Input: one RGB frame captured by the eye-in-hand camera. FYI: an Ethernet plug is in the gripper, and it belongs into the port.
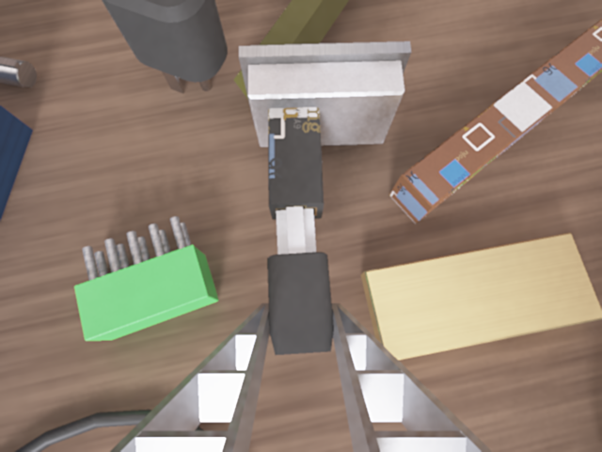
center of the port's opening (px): [296, 212]
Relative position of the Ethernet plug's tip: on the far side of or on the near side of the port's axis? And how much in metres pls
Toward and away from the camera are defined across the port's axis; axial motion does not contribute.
near side, 0.001 m
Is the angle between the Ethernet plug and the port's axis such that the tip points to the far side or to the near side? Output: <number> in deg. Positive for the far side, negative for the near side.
2
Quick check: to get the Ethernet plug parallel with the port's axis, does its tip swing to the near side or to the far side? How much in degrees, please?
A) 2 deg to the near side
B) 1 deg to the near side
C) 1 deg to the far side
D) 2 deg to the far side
A
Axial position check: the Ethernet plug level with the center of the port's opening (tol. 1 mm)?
yes
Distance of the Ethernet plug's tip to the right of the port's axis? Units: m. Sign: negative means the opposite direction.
-0.001
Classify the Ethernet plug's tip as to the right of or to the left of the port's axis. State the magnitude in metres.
left, 0.001 m
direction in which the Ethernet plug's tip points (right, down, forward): [-0.06, -0.95, 0.31]
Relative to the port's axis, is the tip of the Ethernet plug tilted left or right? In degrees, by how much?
left, 2 deg
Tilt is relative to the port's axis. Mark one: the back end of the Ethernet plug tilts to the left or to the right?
right
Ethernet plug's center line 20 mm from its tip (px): [298, 273]
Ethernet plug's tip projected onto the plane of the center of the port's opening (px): [294, 211]
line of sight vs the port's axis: 72 deg
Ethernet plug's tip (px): [294, 212]
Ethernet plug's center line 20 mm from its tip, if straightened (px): [296, 274]
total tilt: 3 deg
